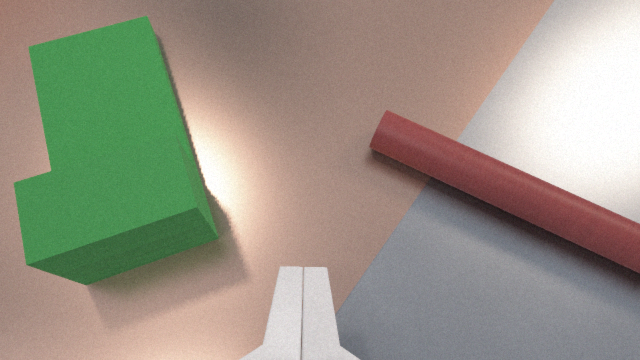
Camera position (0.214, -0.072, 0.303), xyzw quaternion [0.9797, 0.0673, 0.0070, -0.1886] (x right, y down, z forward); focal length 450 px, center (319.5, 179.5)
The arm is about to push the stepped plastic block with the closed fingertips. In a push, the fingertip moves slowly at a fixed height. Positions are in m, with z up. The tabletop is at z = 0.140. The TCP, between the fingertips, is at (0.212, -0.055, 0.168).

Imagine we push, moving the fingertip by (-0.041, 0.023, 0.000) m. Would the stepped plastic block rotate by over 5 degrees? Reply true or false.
false

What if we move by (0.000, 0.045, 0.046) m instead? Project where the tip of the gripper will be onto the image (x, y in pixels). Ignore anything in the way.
(331, 72)

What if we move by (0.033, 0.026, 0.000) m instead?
(419, 224)

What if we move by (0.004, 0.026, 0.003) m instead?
(327, 209)
